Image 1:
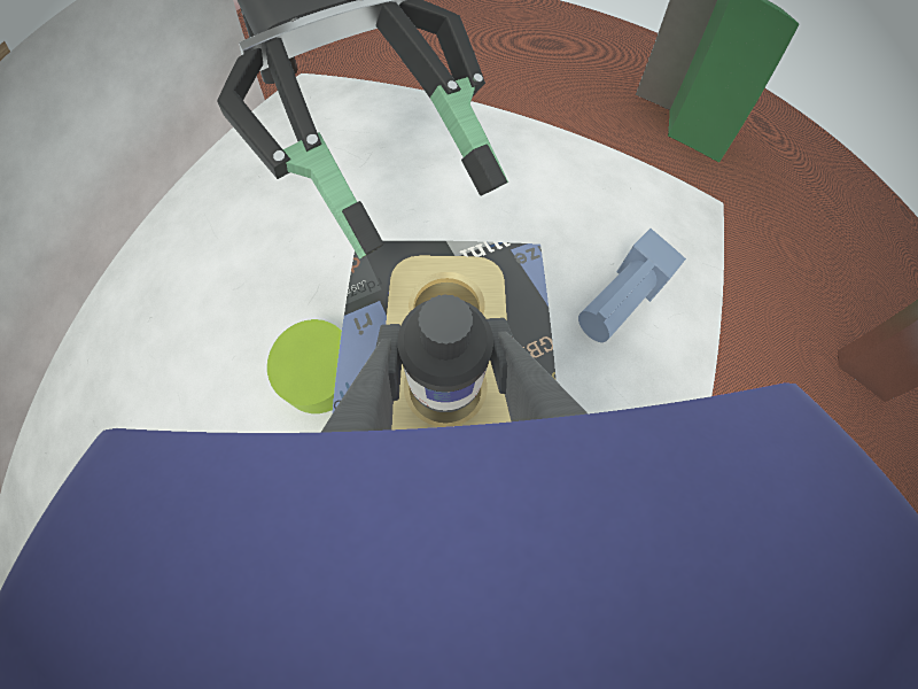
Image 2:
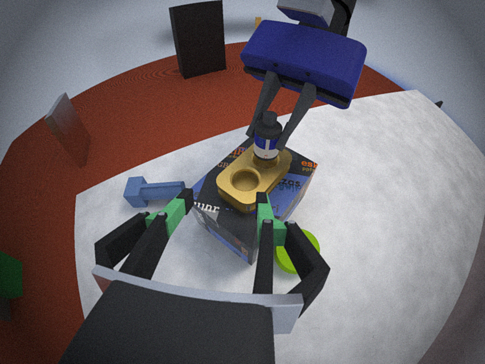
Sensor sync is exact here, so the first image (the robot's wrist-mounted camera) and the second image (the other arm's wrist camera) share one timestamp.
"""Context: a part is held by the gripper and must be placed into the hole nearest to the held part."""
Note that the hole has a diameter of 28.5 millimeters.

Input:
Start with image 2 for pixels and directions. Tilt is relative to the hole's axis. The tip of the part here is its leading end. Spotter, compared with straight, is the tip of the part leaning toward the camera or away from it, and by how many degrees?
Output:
Toward the camera, 2°
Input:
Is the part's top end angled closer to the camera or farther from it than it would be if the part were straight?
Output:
It's angled farther from the camera.
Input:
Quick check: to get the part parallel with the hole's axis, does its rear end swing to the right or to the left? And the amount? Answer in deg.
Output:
Left, 1°
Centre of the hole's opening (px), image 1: [445, 385]
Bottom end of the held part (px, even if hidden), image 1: [445, 377]
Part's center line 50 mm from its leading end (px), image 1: [445, 320]
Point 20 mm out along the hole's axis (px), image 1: [445, 368]
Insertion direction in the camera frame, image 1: [-0.03, 0.40, 0.92]
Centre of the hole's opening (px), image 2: [265, 158]
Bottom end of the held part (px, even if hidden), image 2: [265, 153]
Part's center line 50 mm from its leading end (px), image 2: [270, 115]
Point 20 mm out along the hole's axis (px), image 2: [266, 145]
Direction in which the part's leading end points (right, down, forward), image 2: [-0.01, 0.61, 0.79]
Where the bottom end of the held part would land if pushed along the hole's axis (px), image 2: [265, 158]
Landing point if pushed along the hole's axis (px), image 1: [445, 384]
